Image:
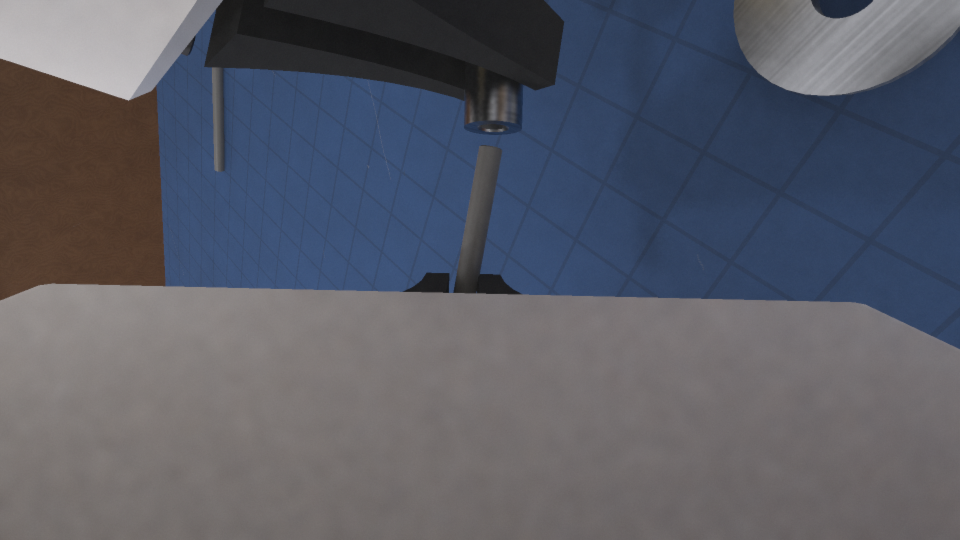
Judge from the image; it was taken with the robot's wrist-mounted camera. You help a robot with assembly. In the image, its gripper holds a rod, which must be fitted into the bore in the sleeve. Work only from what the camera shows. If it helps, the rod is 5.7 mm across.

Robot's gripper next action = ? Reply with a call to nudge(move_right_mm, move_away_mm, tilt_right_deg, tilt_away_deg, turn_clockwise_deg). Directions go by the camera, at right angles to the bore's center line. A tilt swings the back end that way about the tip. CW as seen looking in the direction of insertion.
nudge(0.3, -6.4, 9, -4, 0)
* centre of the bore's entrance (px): (492, 128)
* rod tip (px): (491, 147)
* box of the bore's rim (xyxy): [479, 124, 506, 131]
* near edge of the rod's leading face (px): (490, 145)
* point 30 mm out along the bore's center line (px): (489, 258)
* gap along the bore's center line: 3 mm
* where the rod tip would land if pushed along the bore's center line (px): (491, 134)
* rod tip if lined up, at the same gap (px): (492, 141)
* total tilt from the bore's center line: 10°
